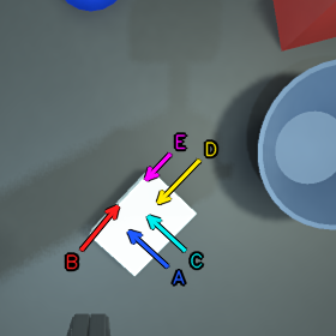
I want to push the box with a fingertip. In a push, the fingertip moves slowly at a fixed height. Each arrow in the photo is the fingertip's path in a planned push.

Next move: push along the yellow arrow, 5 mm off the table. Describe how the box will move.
It slides along with almost no turn.
